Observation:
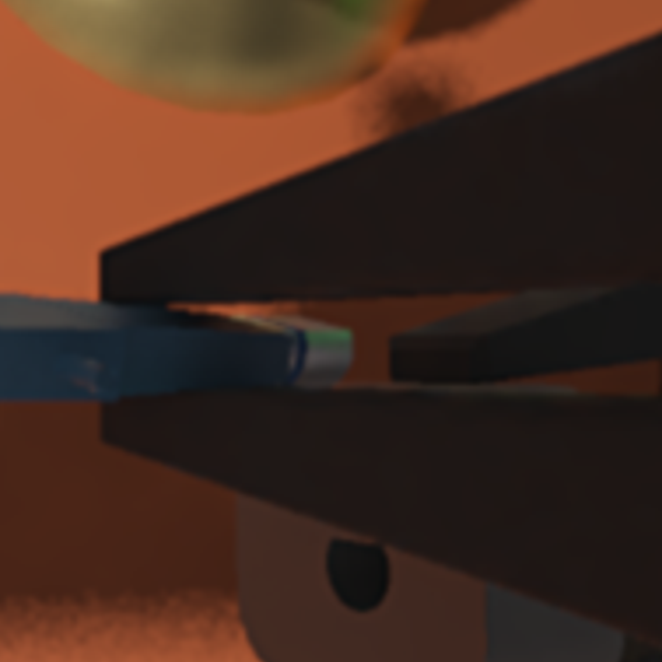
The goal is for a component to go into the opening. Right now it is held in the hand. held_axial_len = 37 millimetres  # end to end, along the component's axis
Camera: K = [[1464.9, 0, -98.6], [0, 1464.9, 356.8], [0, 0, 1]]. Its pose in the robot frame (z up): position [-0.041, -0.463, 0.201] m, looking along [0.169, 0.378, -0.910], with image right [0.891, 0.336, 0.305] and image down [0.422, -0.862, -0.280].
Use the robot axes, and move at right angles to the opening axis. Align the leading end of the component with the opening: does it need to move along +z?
No

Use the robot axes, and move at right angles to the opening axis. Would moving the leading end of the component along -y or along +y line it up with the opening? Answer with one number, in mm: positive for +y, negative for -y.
-15

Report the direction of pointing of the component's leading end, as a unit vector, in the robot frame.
[0.87, 0.47, -0.17]

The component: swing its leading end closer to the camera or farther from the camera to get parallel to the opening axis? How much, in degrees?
0.7° closer

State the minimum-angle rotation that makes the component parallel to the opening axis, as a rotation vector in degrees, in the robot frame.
[1, -1, 1]

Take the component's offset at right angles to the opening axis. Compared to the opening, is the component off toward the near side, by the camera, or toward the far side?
Toward the near side, 8 mm.

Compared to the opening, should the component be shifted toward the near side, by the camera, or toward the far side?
Toward the far side, 8 mm.

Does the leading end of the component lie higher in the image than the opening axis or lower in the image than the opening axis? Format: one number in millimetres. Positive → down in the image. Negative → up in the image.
-18

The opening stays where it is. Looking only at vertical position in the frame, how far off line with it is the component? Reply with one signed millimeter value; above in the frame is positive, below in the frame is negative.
+18 mm

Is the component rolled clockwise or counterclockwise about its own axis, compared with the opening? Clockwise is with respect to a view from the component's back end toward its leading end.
Clockwise

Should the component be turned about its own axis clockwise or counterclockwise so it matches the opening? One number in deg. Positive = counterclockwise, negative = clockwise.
12.4

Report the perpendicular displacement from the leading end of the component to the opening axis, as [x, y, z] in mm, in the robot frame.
[6.7, -15.3, -11.0]

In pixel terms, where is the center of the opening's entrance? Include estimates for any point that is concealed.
[357, 568]

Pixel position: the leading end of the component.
[323, 347]

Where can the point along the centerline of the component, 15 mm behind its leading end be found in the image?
[174, 345]

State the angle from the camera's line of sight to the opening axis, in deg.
45.5

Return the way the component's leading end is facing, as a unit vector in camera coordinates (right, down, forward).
[0.88, 0.01, 0.48]

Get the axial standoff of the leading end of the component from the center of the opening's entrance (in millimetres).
9

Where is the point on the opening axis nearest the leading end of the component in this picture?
[273, 577]

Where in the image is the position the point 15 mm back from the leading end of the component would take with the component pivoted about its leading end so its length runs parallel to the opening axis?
[172, 349]

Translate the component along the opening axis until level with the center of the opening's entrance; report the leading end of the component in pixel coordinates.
[408, 346]

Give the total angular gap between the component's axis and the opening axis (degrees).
1.4
